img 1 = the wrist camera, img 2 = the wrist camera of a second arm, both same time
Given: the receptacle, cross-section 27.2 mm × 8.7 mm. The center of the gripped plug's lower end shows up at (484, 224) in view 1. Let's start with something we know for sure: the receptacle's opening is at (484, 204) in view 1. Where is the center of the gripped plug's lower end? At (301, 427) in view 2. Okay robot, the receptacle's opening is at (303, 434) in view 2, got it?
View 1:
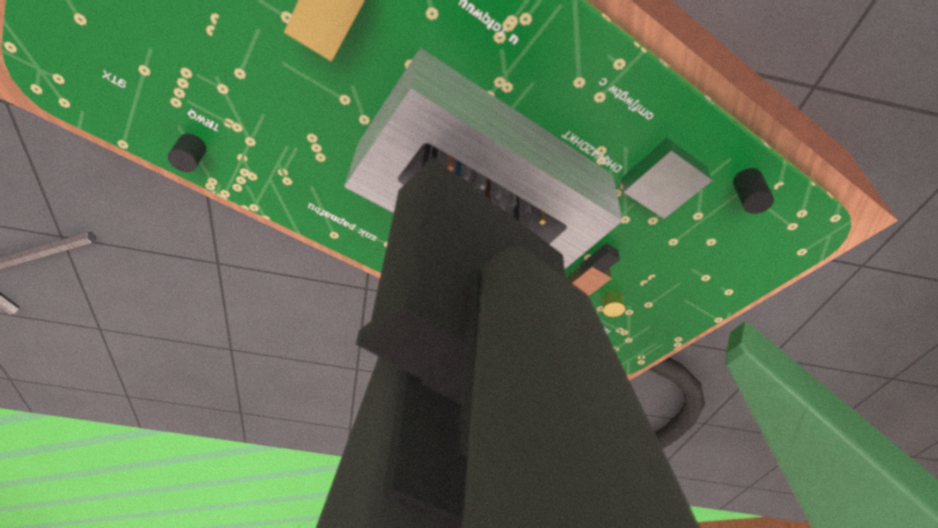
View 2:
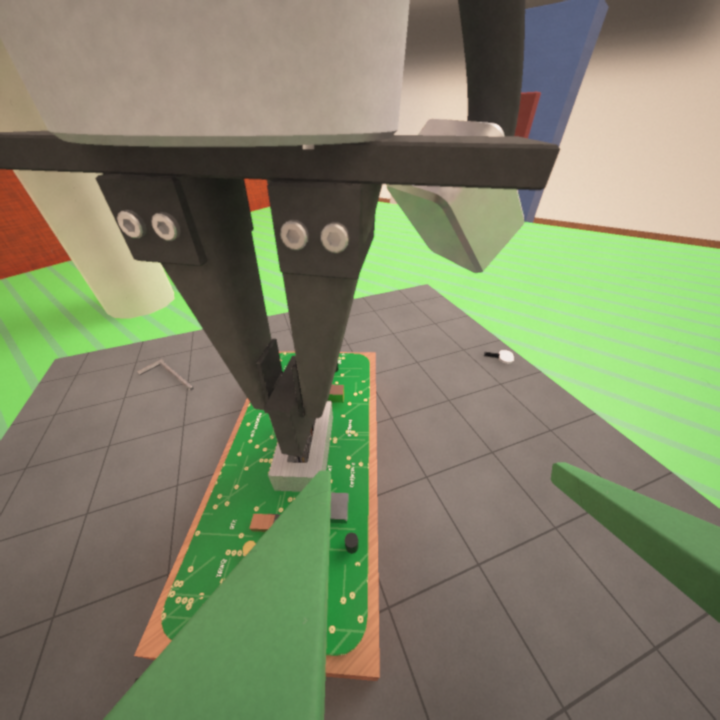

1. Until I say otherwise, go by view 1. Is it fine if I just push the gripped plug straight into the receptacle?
No. Roll the gripped plug 7 degrees counterclockwise, as seen from its back end. Then push it straight in.
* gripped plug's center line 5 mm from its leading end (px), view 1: (483, 247)
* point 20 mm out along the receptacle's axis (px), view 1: (480, 300)
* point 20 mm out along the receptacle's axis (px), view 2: (296, 403)
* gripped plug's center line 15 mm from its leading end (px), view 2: (296, 404)
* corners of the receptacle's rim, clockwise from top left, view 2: (299, 410), (317, 410), (307, 463), (286, 462)
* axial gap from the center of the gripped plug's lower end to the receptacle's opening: 5 mm
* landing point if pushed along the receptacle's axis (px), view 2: (303, 434)
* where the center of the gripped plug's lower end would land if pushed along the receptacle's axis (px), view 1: (485, 204)
